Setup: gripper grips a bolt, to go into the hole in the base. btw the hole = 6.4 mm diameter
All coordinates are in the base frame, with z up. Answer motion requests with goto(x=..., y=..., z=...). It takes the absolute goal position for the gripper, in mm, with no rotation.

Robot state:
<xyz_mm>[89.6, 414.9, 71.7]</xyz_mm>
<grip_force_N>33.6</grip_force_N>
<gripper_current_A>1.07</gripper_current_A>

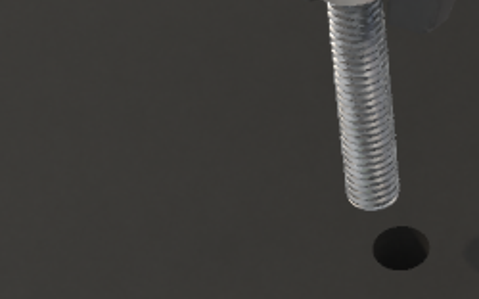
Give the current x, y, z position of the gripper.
[89.6, 414.9, 71.7]

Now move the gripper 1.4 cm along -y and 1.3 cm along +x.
goto(x=102.6, y=400.9, z=71.7)
